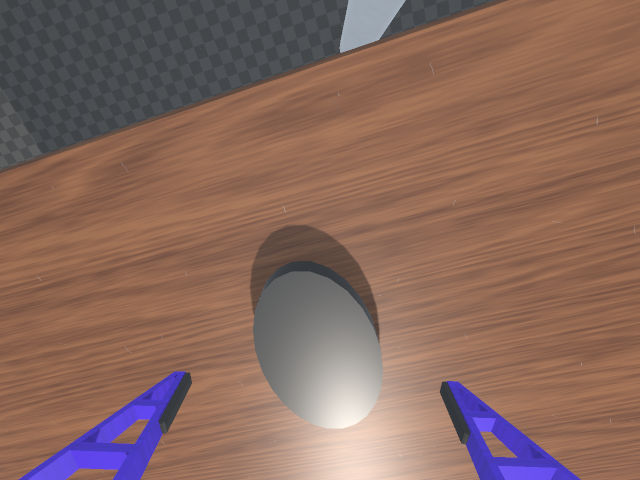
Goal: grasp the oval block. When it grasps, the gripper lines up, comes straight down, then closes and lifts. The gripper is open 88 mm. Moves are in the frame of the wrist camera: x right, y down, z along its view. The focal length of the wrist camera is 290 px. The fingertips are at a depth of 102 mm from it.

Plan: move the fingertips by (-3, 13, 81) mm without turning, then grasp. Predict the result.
It's held firmly, and lifts cleanly.

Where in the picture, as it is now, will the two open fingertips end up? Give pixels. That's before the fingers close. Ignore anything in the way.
(243, 337) and (382, 342)

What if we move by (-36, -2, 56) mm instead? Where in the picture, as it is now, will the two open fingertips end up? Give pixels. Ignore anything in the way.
(171, 325) and (332, 331)

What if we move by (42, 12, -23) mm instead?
(306, 460) and (628, 472)

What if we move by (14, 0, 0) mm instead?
(230, 378) and (479, 387)

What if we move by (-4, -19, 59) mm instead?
(231, 292) and (389, 298)

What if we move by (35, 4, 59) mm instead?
(300, 334) and (458, 339)

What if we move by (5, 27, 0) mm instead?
(205, 453) and (454, 462)
